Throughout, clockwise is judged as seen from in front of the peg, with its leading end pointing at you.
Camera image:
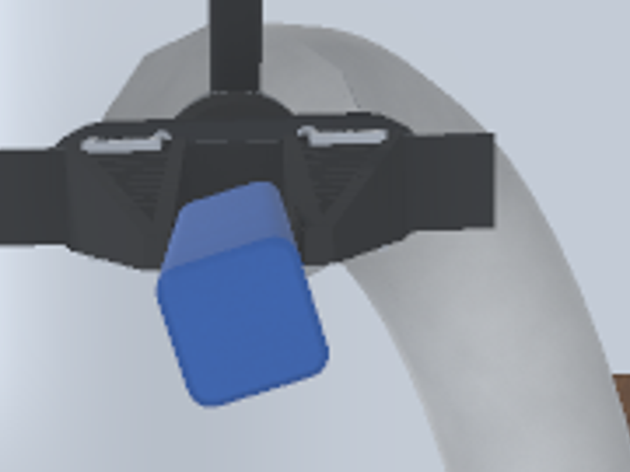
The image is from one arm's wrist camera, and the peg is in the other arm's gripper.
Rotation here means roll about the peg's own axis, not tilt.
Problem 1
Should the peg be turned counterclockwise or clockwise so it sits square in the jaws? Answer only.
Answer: clockwise
